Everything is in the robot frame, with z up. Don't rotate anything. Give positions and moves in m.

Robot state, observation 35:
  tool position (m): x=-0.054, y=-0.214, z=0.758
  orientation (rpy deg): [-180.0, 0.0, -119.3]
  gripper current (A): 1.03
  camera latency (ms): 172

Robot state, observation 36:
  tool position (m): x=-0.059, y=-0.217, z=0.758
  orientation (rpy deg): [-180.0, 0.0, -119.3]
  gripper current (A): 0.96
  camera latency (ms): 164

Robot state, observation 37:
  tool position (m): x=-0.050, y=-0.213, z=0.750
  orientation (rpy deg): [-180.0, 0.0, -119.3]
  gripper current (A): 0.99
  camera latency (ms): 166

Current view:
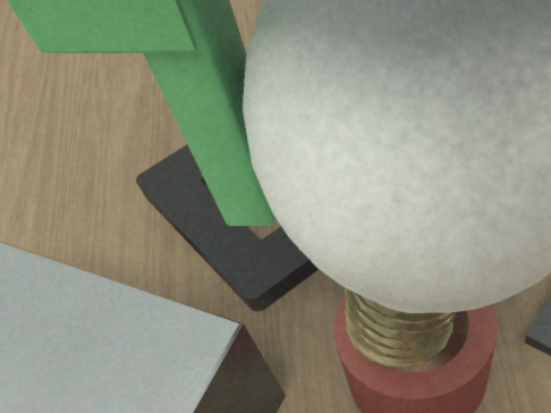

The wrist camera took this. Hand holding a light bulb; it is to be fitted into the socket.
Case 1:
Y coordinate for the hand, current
-0.213 m
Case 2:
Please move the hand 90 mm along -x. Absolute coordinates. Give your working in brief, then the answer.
Now at x=-0.050, y=-0.213, z=0.750
Move by x=-0.090, y=0.000, z=0.000
x: -0.050 - 0.090 = -0.140
y: -0.213 + 0.000 = -0.213
z: 0.750 + 0.000 = 0.750
=> x=-0.140, y=-0.213, z=0.750
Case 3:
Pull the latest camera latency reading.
166 ms
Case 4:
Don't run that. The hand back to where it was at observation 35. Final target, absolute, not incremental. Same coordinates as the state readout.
x=-0.054, y=-0.214, z=0.758
